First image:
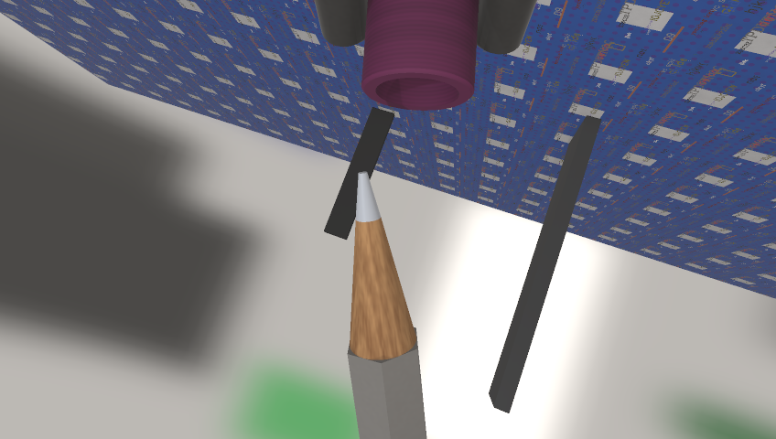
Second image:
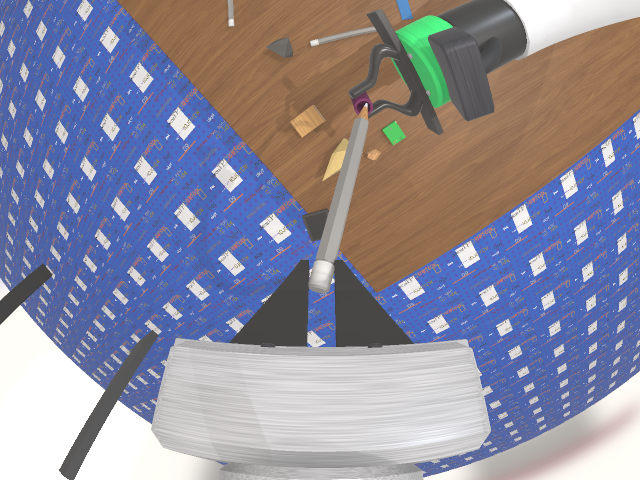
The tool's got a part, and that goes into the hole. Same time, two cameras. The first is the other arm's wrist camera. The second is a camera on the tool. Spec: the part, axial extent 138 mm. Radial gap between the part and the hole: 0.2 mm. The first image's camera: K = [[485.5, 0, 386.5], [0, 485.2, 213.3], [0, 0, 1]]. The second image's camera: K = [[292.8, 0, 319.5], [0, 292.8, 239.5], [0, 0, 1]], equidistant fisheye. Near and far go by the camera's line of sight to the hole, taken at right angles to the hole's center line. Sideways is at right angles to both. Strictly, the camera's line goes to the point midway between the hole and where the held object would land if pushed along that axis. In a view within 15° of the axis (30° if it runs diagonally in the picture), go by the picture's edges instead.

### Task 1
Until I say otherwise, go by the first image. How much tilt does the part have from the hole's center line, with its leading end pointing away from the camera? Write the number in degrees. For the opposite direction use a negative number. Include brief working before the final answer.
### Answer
If it were straight, the part would be seen about 80° from end-on
It's seen about 102° from end-on
Its back end leans 102 - 80 = 22° farther from the camera, so its leading end points closer to the camera
So: -22

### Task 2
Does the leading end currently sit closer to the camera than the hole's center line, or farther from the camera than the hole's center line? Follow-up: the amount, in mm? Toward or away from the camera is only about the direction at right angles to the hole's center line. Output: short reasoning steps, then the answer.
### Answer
The first image: leading end at [362, 172], hole at [417, 93]
The second image: leading end at [366, 103], hole at [363, 107]
Let g be the gap along the axis, d the offset away from the first image's camera, and s the offset to the right in the first image
s ≈ -6.0 mm
In the first image it looks 9.4 mm out along the axis: 0.94 g + 0.34 d + 0.02 s = 9.4
In the second image it looks 3.0 mm across the axis (right is positive): -0.99 d + 0.1 s = 3.0
Solving: g = 11.4 mm, d = -3.6 mm
So: Closer, 3.6 mm

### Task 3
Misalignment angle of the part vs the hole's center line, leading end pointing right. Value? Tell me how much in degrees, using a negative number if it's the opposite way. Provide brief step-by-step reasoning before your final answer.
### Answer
Leading end at [362, 172]
30 mm back along its center line: [388, 387]
If it were straight, that would be at [343, 434]
The difference has a component of 40.7 px right
At about 8.03 px/mm, that's 40.7 / 8.03 = 5.1 mm
Its back end leans asin(5.1 / 30) = 10° that way, so its leading end points left
So: -10
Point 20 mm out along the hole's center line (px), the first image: [407, 249]
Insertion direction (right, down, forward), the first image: [0.07, -0.99, 0.10]
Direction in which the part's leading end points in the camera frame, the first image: [-0.10, -0.95, -0.29]
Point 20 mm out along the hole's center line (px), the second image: [367, 116]
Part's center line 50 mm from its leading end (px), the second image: [354, 151]
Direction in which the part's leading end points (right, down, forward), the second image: [0.25, -0.87, 0.42]
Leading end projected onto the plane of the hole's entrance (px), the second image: [364, 98]
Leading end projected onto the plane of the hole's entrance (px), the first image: [369, 79]
